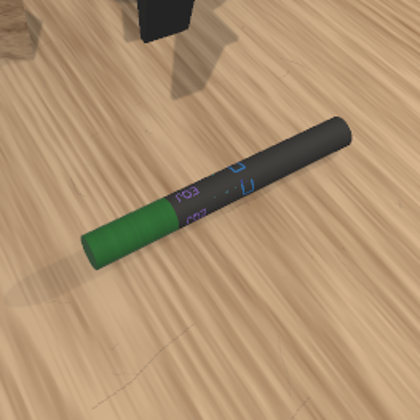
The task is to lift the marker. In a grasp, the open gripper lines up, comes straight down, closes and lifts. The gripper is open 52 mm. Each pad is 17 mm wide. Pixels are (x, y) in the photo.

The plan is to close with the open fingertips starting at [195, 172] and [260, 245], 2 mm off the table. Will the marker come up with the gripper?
Yes.
